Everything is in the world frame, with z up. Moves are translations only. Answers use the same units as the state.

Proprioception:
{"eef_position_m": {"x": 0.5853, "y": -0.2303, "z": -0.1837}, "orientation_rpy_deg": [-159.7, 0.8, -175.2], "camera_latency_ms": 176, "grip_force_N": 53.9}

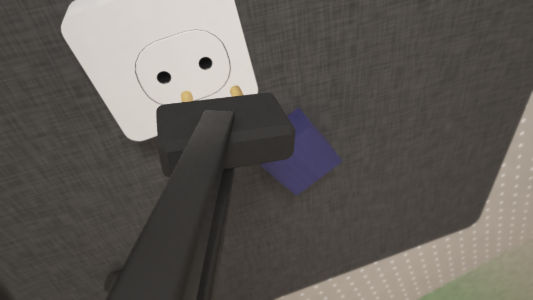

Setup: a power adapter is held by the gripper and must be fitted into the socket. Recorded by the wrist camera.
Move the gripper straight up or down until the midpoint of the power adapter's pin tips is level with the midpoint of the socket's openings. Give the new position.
{"x": 0.5853, "y": -0.2303, "z": -0.2080}
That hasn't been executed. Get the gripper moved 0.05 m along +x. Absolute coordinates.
{"x": 0.6353, "y": -0.2303, "z": -0.1837}
